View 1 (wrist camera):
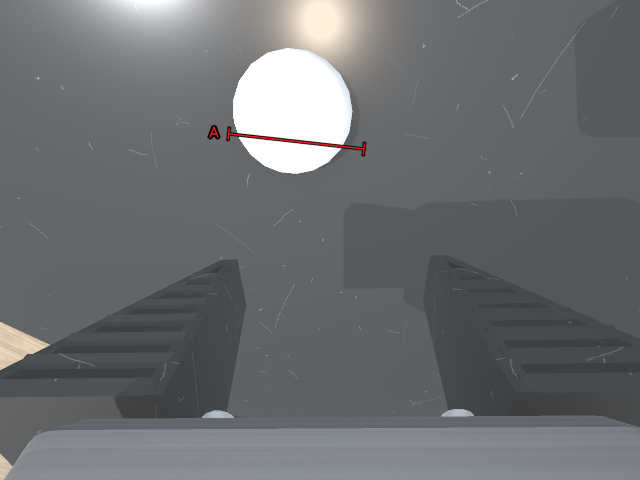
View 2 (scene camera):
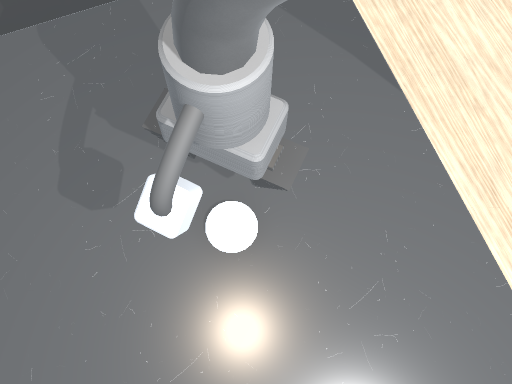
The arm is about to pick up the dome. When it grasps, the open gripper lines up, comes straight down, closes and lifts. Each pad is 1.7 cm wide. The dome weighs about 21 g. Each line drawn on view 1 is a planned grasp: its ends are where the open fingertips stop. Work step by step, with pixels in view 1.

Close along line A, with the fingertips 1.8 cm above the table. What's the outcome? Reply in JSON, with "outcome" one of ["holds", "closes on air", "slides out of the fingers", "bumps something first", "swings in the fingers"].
Open fingertips: [228, 133] and [363, 148]
Way in: clear.
The fingers overlap it by 0.8 cm from their tips.
They meet a corner or a slope.
That's too steep for friction to hold.
Answer: {"outcome": "slides out of the fingers"}
